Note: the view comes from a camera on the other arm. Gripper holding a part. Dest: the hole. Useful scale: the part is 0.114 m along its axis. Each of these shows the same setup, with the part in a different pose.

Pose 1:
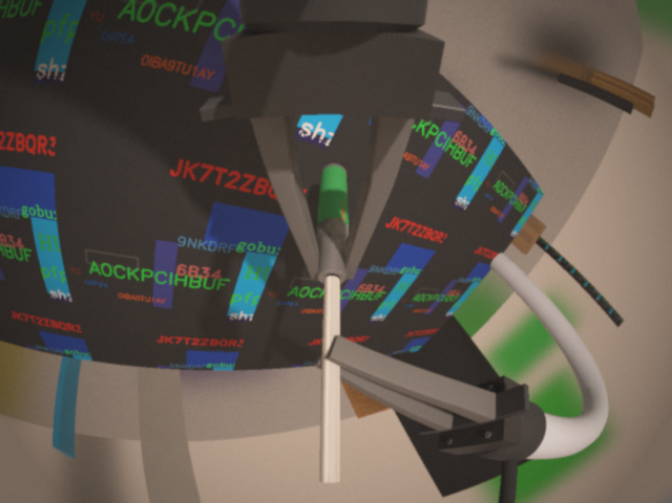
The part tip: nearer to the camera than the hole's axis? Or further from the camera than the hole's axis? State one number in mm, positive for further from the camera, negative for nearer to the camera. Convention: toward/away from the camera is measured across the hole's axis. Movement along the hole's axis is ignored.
0.0
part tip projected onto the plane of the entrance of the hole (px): [332, 278]

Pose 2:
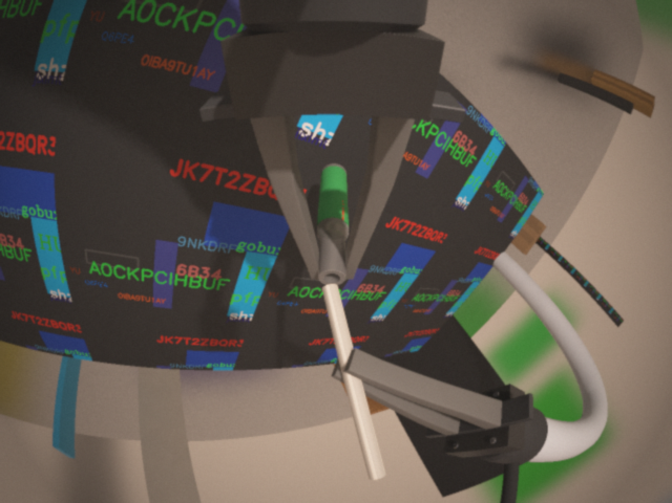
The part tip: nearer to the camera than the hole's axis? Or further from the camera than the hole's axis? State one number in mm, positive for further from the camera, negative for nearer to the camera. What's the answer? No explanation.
-0.7
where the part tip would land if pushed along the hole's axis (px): [330, 277]

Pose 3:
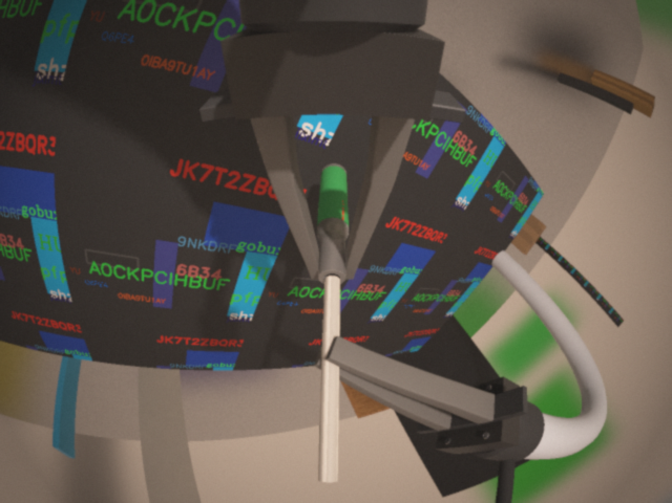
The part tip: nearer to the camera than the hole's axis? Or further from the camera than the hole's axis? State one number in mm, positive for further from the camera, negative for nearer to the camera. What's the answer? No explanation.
-0.3
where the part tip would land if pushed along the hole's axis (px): [332, 278]

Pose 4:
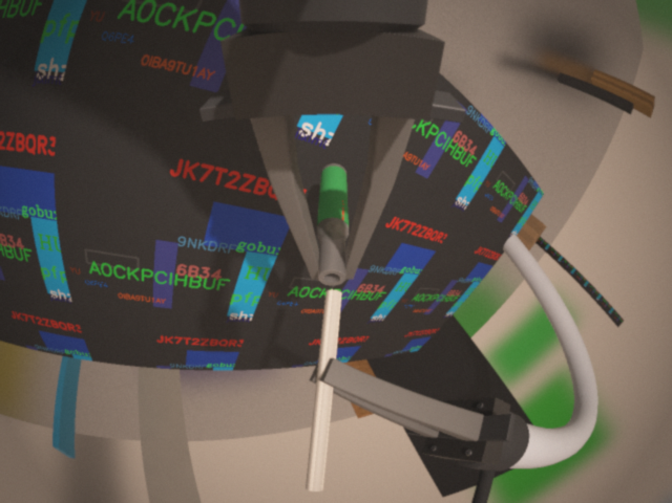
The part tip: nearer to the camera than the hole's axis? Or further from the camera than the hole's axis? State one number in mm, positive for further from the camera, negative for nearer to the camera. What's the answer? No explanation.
-0.9
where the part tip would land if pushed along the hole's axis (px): [334, 277]

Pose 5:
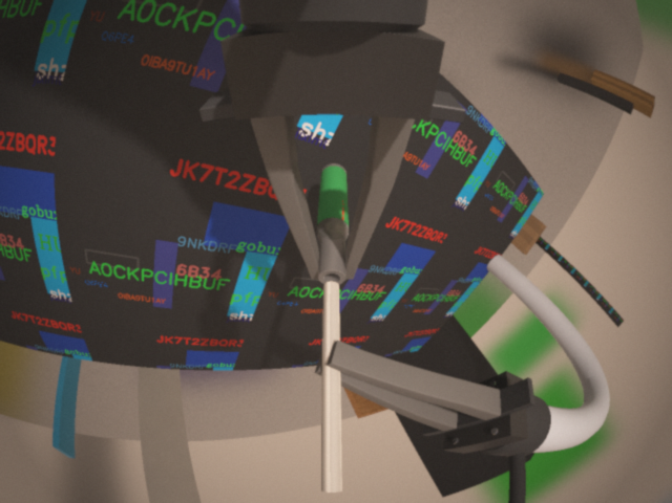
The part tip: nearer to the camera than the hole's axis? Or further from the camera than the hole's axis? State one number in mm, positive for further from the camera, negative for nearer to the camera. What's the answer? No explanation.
-0.1
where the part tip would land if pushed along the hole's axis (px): [331, 278]

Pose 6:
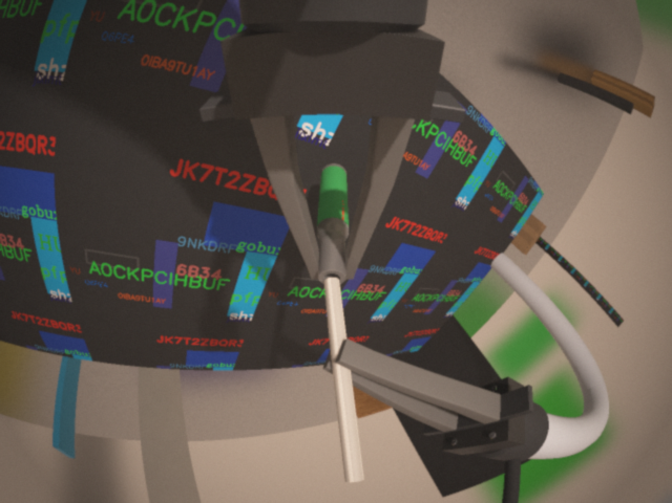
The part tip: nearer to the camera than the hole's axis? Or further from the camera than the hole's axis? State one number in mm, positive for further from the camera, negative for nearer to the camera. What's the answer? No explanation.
-0.6
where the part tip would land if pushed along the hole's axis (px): [331, 277]

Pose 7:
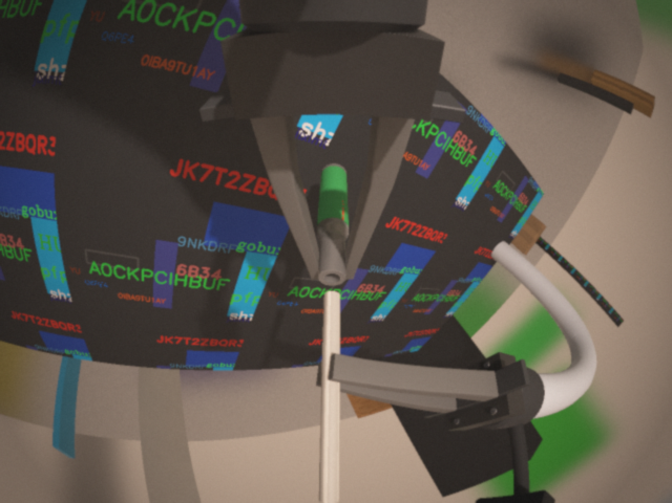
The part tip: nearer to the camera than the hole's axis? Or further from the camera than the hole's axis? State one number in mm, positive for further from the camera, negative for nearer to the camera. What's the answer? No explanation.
0.1
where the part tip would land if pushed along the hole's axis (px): [332, 278]

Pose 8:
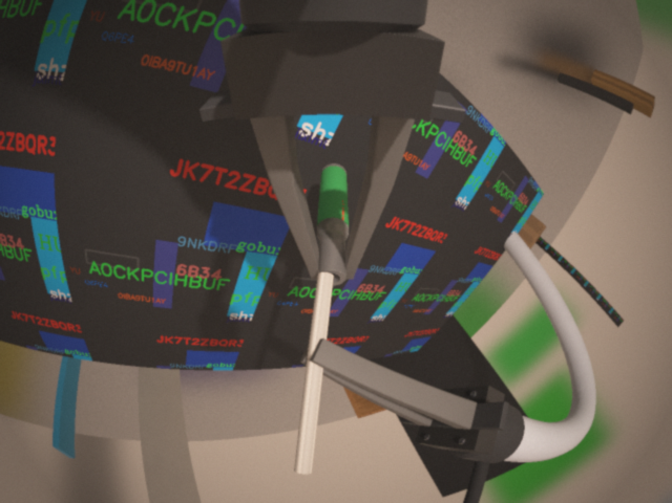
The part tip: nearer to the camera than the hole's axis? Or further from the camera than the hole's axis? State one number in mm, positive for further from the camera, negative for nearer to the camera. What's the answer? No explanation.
-4.4
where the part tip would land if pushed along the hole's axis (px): [325, 274]
